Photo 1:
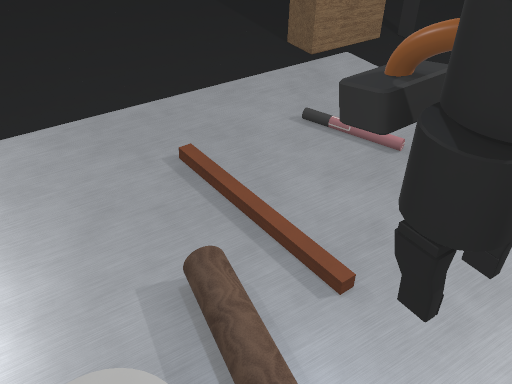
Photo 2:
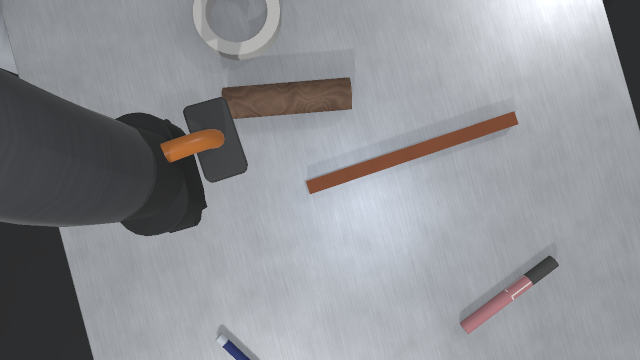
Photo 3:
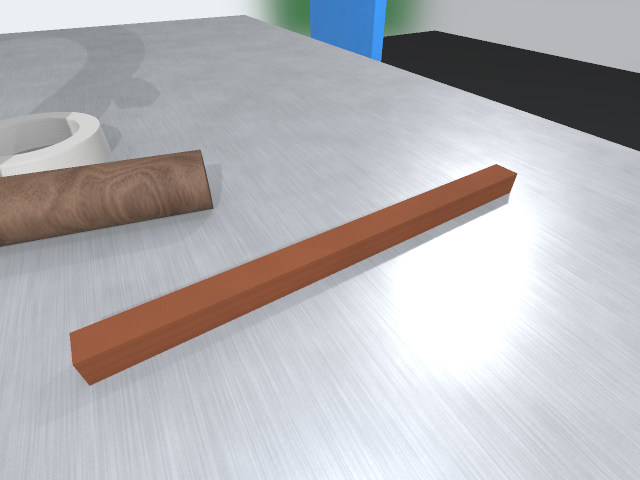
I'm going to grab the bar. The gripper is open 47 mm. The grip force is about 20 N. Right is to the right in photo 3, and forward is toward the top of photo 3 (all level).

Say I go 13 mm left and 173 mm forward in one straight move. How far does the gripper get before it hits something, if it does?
All the way
